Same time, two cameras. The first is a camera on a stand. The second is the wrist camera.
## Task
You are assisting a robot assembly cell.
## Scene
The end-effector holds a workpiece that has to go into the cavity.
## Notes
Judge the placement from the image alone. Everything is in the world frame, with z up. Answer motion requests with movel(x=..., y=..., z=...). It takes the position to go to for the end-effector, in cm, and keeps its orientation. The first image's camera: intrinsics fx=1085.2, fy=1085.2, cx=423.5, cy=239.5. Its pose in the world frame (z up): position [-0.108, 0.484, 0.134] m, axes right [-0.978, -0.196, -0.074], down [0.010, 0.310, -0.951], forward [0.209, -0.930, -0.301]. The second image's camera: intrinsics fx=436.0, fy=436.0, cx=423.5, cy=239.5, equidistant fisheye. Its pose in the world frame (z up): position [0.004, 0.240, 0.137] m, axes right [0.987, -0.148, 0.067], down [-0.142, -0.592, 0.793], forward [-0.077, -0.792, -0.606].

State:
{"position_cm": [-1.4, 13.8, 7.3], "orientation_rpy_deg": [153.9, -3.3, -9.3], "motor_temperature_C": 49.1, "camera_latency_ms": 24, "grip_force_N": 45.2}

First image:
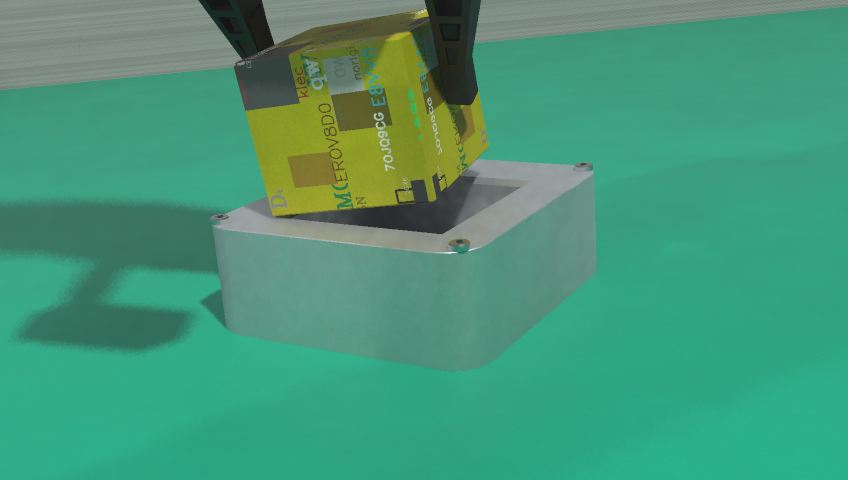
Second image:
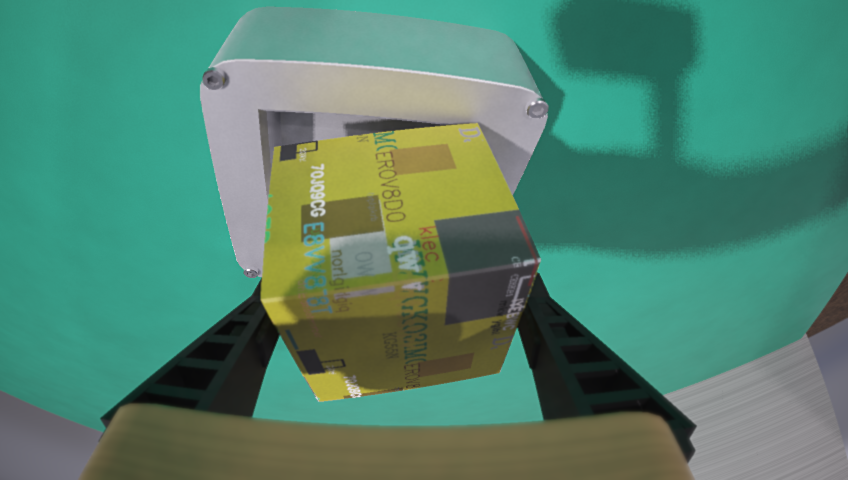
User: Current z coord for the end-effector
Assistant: 7.3 cm
